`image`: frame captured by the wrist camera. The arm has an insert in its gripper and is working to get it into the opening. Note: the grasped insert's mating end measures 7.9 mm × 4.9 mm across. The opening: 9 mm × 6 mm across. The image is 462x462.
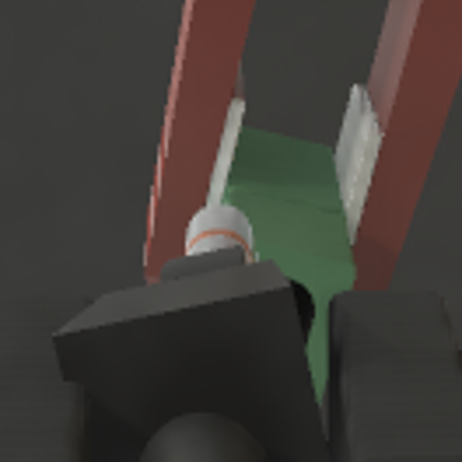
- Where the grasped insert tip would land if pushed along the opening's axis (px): (223, 227)
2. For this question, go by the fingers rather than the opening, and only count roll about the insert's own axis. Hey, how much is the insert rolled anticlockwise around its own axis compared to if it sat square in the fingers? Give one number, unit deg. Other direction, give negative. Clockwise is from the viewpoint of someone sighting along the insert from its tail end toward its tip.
12
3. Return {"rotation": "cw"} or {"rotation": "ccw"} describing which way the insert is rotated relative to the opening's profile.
{"rotation": "ccw"}
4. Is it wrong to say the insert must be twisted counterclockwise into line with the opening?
Yes
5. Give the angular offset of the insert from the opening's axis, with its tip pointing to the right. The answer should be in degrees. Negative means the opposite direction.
1
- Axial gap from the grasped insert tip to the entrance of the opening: 6.1 mm
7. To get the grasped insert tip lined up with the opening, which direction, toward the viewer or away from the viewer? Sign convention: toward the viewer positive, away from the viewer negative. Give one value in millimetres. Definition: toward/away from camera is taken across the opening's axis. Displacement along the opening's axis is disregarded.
-8.8
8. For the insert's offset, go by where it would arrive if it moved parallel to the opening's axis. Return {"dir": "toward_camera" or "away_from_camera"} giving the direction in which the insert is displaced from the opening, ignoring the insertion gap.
{"dir": "toward_camera"}
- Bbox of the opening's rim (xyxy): [232, 276, 314, 380]
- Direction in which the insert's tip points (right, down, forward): [0.01, -0.35, 0.94]
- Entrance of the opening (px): (273, 328)
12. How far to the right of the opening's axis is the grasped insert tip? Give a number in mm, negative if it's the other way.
-3.5
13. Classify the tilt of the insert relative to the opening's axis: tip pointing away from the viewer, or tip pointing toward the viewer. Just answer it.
Away
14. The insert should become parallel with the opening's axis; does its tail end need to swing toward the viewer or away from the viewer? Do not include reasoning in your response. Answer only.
Away
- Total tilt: 3°
